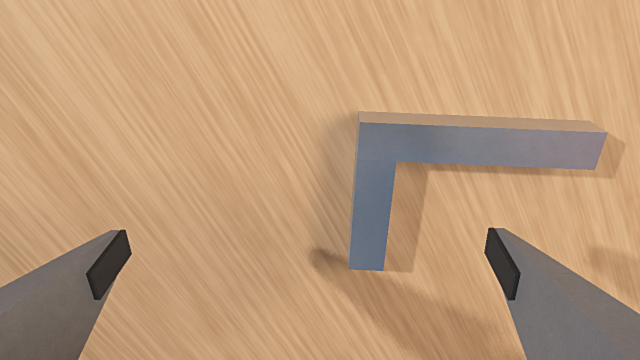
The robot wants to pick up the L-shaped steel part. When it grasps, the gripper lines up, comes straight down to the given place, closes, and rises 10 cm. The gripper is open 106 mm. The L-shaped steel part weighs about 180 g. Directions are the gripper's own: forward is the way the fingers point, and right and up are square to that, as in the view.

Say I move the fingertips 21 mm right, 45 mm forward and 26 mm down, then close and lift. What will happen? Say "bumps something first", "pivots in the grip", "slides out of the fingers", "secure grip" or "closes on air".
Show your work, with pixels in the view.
Open fingertips: (238, 230) and (496, 229)
Their height above the table: 3 mm
Way in: clear.
The fingers overlap it by 9 mm from their tips.
Width at the pads: 14 mm
Once gripped, the pads press on it head-on.
Weight: about 180 g
Center of mass: (434, 167), 38 mm horizontally from the middle of where it's gripped
The pads can hold that.
Answer: secure grip

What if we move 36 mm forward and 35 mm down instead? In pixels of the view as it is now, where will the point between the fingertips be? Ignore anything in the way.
(314, 262)

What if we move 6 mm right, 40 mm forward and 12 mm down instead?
(327, 209)

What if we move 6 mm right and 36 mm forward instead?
(326, 185)

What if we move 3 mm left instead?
(293, 240)

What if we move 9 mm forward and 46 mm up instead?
(299, 78)

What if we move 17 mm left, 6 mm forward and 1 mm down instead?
(252, 232)

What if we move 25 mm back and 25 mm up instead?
(293, 212)
